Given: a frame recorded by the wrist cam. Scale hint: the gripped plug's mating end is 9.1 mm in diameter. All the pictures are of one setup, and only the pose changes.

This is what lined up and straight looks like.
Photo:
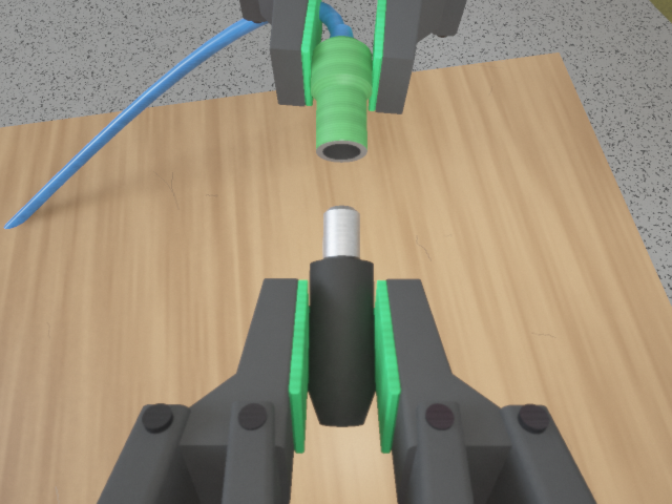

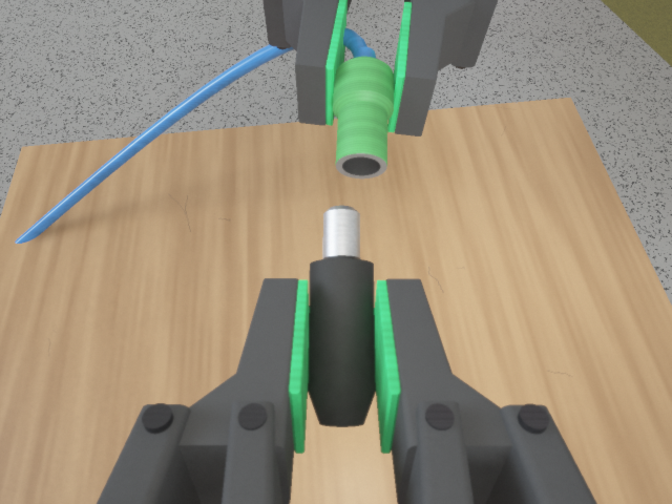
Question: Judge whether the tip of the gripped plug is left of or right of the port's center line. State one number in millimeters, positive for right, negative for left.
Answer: -4.5

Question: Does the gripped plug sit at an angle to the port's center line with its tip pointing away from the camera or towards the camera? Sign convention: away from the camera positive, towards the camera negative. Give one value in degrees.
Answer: -5.9
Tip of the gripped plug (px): (341, 209)
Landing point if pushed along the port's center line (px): (343, 166)

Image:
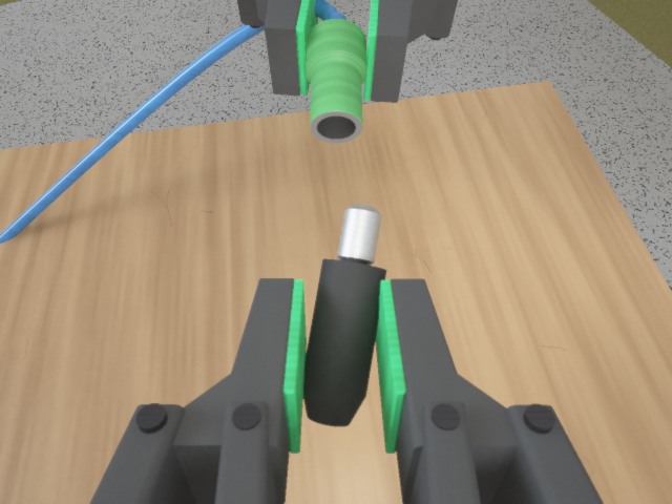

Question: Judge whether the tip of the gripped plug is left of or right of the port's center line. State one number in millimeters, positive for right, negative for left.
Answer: 6.7

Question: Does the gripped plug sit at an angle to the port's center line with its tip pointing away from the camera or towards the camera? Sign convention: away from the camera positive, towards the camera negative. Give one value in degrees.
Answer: -14.9
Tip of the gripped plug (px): (364, 208)
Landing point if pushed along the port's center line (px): (362, 136)

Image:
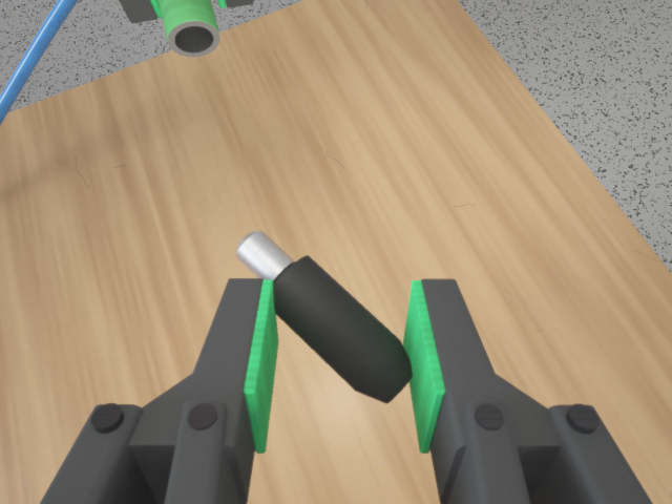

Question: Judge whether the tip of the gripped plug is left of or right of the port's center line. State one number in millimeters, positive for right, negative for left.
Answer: 0.9

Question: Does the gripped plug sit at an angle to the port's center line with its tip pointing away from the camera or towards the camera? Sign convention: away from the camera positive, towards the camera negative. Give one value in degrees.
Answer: 5.3
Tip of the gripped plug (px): (246, 241)
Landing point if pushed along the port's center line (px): (201, 54)

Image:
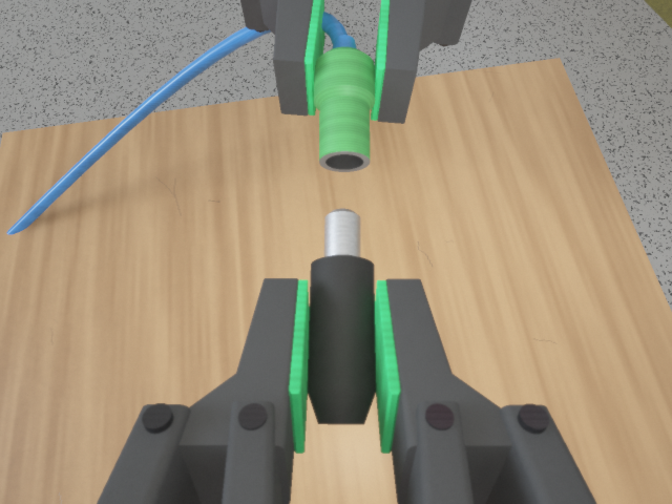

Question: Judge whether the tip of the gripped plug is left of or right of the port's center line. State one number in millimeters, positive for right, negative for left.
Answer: -0.5

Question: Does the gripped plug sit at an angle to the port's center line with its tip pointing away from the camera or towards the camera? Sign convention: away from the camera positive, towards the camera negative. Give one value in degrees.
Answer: 7.5
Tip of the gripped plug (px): (342, 213)
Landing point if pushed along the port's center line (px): (342, 165)

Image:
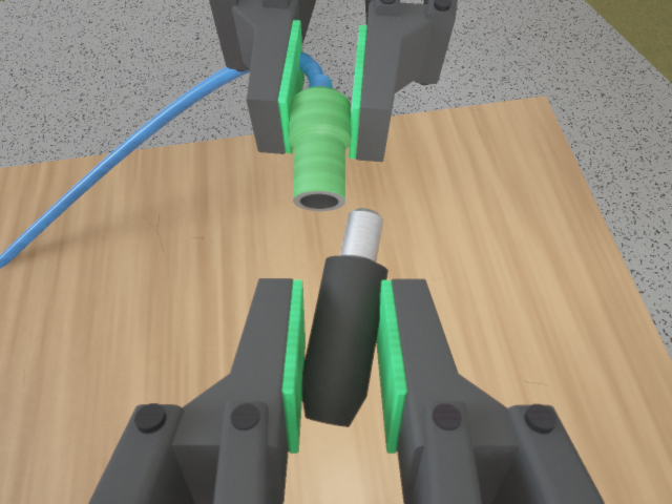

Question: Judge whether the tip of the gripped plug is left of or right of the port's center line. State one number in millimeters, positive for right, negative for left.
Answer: 11.9

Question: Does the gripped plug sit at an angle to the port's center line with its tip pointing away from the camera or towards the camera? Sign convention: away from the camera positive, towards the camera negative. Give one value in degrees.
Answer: -0.2
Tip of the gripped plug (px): (366, 213)
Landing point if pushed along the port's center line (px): (366, 203)

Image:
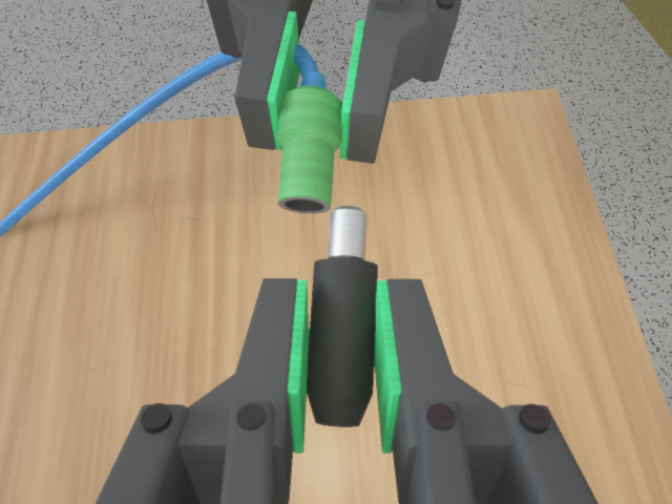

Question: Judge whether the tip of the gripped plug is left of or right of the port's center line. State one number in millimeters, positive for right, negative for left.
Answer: 11.1

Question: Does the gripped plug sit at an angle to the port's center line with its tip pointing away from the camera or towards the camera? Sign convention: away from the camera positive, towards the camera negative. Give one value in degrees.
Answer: 0.0
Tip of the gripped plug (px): (349, 209)
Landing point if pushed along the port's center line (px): (349, 208)
